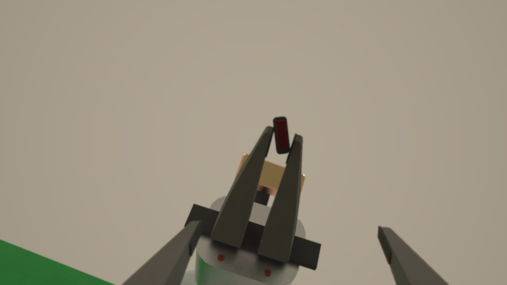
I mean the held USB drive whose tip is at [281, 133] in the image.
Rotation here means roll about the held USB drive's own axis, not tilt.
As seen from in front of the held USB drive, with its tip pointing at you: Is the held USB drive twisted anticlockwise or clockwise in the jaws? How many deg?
Anticlockwise, 23 deg
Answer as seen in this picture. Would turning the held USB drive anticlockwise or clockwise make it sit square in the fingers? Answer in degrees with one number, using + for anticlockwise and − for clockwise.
-23
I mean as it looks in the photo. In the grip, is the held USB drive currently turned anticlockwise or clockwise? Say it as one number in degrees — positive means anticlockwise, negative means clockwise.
23
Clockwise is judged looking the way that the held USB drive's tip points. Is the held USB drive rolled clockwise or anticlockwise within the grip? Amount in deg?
Clockwise, 23 deg
